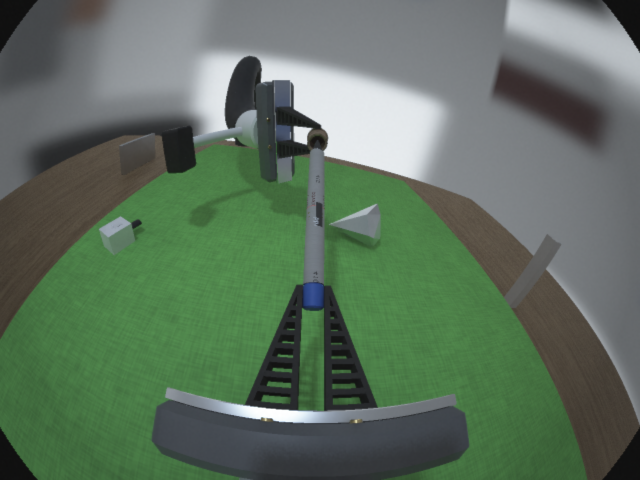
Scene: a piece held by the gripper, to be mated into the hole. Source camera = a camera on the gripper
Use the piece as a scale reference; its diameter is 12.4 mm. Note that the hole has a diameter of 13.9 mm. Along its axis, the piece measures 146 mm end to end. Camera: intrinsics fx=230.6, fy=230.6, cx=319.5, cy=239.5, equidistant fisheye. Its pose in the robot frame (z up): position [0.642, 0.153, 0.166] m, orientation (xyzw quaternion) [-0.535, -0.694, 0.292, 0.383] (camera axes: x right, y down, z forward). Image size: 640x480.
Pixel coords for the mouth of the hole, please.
[317, 143]
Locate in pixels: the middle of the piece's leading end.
[317, 140]
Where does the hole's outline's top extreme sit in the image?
[317, 136]
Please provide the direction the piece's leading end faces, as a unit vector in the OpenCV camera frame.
[0.01, -0.88, 0.47]
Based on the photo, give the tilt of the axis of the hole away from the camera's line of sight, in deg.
12
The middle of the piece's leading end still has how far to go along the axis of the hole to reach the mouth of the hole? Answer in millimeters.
Unclear when looking along the axis: probably 0 to 7 mm. A side view would settle it.
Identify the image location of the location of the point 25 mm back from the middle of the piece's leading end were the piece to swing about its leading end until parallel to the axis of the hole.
[317, 146]
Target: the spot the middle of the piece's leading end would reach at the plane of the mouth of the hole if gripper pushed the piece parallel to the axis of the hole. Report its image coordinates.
[317, 140]
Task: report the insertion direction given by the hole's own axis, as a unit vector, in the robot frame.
[-0.99, -0.15, 0.05]
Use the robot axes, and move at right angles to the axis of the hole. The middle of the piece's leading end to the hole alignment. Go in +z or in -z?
-z
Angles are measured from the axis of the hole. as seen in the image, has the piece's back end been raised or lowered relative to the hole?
it's been lowered.
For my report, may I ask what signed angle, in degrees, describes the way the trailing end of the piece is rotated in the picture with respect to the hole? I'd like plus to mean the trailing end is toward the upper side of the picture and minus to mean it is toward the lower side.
-26°
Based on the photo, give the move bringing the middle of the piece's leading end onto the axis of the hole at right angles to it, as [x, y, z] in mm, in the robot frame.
[-0.2, 0.4, -3.0]
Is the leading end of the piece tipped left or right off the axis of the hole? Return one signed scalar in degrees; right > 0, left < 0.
+1
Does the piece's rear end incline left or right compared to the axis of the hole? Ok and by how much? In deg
1° left
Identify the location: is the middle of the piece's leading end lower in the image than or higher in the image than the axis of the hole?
higher
